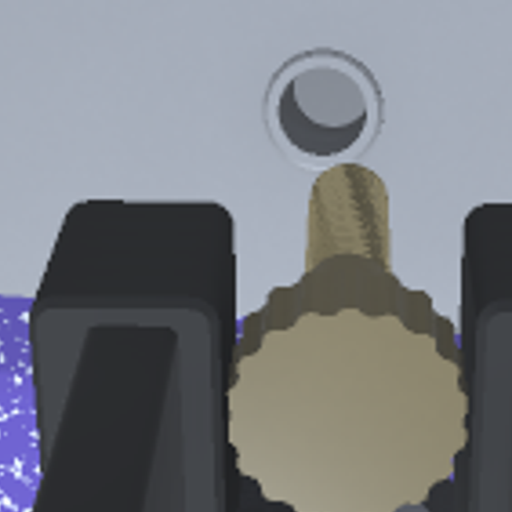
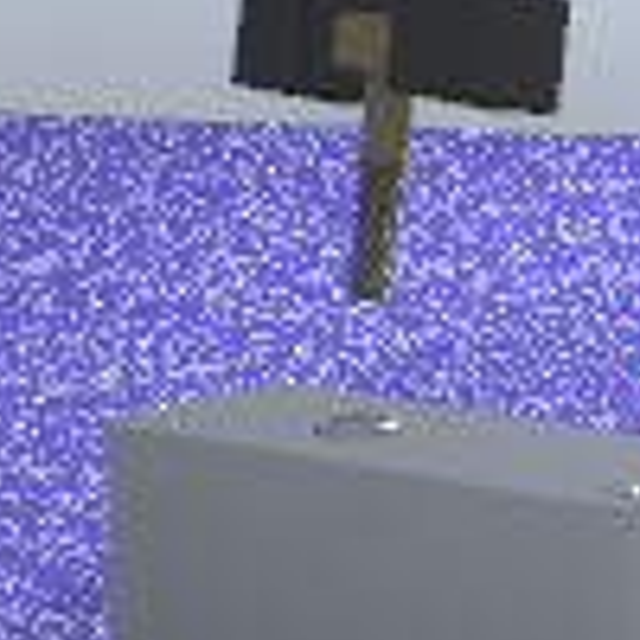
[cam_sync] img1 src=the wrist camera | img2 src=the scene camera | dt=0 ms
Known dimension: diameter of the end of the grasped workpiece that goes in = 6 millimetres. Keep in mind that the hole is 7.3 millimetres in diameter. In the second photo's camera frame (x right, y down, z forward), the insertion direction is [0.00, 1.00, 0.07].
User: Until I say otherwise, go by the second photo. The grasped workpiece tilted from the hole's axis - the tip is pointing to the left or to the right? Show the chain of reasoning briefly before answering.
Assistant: Tip at (366, 300)
20 mm back along its center line: (385, 132)
If it were straight, that would be at (364, 132)
The difference has a component of 21.6 px to the right
At about 8.55 px/mm, that's 21.6 / 8.55 = 2.5 mm
Its tail end leans asin(2.5 / 20) = 7° that way, so its tip points to the left
=> left
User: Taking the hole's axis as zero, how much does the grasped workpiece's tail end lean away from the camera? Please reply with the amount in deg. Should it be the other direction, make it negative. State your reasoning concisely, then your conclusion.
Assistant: If it were straight, the grasped workpiece would be seen about 81° from end-on
It's seen about 92° from end-on
Its tail end leans 92 - 81 = 11° further from the camera, so its tip points nearer to the camera
=> 11
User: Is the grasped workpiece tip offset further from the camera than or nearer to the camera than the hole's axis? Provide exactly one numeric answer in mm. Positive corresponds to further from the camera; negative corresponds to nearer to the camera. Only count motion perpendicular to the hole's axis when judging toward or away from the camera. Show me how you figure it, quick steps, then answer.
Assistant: Tip at (366, 300), hole at (356, 420)
Gap along the axis ≈ 13.3 mm
Pushed straight in, it lands at (367, 411)
Its miss has a component of 8.6 px further from the camera
Scale that way ≈ 1.59 px/mm
Offset = 8.6 / 1.59 = 5.4 mm
=> 5.4
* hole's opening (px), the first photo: (322, 111)
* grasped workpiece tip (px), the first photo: (348, 198)
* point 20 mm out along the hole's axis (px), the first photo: (307, 144)
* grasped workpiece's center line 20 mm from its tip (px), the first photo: (347, 316)
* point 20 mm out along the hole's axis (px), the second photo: (354, 251)
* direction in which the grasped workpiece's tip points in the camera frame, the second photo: [-0.09, 0.99, -0.14]
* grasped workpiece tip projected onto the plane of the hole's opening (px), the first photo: (354, 171)
